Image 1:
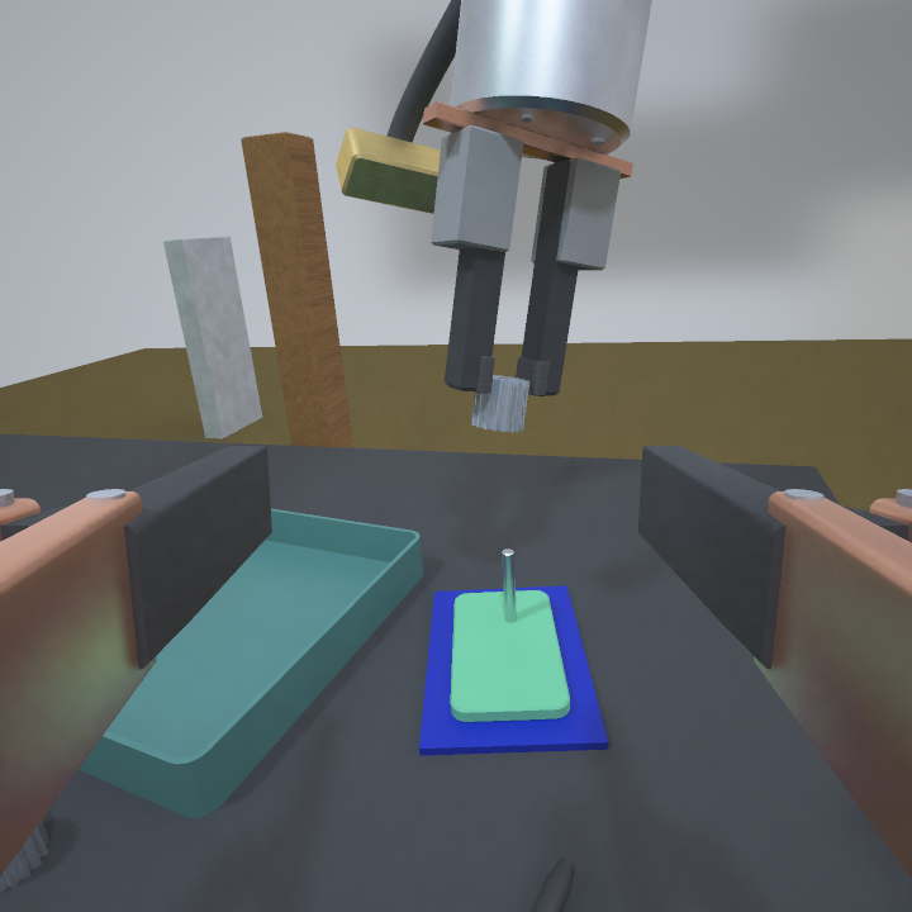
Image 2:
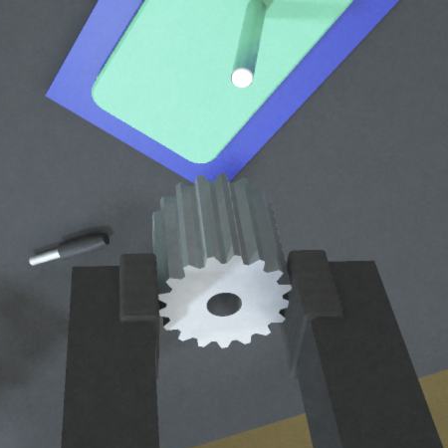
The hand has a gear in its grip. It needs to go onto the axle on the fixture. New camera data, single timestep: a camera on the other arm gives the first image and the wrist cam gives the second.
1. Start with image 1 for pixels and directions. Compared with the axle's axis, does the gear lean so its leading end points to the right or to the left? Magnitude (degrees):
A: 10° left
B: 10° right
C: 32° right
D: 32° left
A
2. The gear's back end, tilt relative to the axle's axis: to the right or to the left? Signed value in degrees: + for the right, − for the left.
10
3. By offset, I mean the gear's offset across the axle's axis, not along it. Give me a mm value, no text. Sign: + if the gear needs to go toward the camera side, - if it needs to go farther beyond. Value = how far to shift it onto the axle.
5
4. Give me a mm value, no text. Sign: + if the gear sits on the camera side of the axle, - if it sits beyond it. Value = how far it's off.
-5
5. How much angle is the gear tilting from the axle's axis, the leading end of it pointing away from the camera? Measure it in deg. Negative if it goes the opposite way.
-9
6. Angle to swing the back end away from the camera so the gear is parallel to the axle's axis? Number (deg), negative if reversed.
-9
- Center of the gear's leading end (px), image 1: [497, 426]
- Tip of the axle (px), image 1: [507, 551]
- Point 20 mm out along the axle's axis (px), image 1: [506, 512]
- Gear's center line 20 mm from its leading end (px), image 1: [503, 381]
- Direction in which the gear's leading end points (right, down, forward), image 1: [-0.12, 0.97, 0.20]
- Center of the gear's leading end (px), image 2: [212, 221]
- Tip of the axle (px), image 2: [241, 78]
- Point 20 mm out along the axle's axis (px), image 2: [232, 124]
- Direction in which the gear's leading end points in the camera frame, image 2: [0.00, -0.70, 0.72]
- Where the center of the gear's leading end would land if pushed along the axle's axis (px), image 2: [245, 60]
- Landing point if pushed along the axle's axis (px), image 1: [502, 546]
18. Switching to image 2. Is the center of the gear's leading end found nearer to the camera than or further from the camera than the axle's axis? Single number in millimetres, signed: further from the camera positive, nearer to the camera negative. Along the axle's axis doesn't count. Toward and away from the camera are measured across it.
-5
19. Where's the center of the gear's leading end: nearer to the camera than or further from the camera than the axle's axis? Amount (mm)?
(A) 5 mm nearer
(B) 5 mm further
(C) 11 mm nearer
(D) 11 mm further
A
